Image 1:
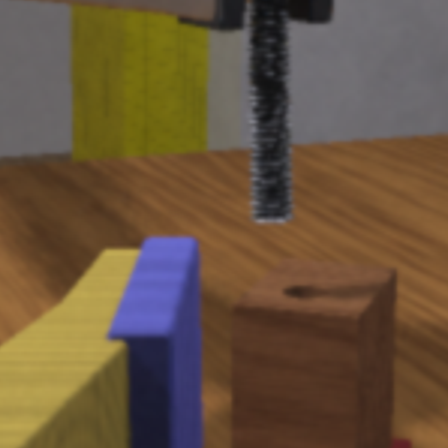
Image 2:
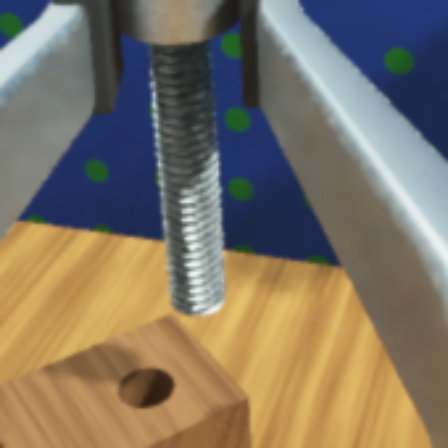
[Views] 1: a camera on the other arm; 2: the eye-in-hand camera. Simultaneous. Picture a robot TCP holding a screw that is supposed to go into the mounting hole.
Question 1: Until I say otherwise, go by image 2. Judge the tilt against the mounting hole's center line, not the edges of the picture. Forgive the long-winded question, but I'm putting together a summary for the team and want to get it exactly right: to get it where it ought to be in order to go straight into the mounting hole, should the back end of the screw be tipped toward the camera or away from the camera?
Away
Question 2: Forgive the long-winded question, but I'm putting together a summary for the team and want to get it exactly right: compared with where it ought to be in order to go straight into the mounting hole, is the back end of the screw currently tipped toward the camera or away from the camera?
Toward
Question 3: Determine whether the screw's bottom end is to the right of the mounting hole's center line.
yes
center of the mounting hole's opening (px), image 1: (304, 292)
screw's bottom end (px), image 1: (272, 219)
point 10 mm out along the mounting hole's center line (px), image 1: (305, 249)
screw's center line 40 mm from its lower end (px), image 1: (269, 40)
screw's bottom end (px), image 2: (197, 299)
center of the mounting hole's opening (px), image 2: (146, 387)
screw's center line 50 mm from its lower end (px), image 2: (180, 41)
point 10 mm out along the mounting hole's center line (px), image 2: (142, 342)
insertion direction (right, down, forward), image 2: [0.02, 0.93, 0.37]
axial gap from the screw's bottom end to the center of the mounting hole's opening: 18.7 mm
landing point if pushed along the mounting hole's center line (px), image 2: (203, 385)
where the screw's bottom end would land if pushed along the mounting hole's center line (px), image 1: (270, 300)
